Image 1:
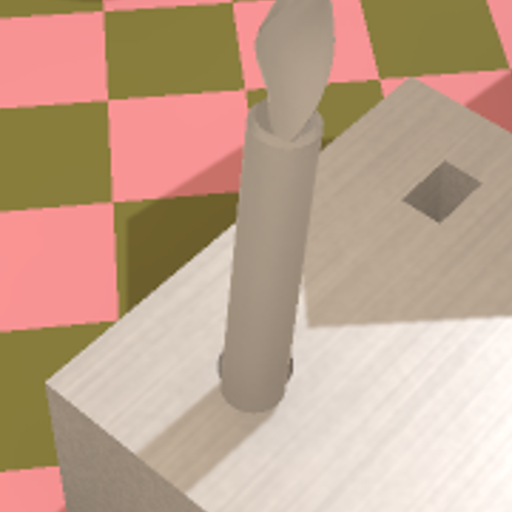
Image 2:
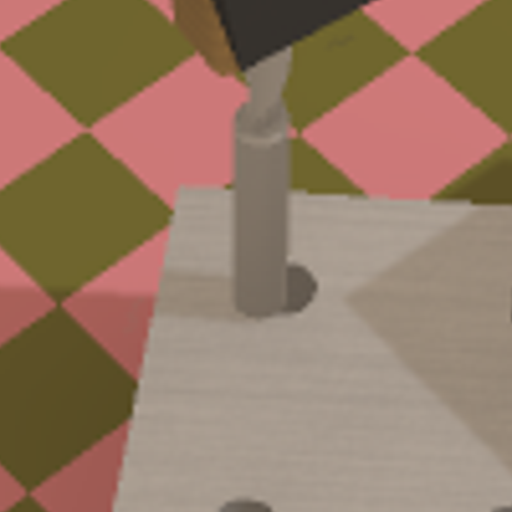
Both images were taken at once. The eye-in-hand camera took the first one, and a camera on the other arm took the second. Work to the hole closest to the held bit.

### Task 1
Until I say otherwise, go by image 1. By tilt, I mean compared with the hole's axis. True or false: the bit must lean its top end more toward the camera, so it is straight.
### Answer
True
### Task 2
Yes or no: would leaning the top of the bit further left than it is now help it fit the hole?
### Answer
yes
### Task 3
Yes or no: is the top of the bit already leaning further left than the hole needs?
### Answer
no
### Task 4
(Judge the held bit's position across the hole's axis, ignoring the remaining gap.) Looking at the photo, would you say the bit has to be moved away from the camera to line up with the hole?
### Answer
Yes
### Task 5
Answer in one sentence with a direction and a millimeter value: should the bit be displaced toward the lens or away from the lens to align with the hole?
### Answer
It should be displaced 2.3 mm away from the lens.
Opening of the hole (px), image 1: (255, 365)
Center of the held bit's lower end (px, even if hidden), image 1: (252, 390)
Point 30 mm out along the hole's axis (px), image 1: (253, 55)
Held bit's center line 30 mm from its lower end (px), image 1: (292, 63)
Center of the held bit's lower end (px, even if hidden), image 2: (260, 299)
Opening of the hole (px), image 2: (284, 289)
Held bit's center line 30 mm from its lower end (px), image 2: (261, 88)
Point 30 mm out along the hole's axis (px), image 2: (255, 67)
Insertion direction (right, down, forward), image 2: [0.01, 0.67, 0.74]
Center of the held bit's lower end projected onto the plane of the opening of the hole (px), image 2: (260, 301)
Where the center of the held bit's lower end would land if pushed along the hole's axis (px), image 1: (252, 393)
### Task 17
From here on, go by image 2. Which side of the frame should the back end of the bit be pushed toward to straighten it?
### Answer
Left
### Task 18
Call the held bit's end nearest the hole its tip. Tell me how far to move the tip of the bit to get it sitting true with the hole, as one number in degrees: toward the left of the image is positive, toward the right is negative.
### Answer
-4.5°
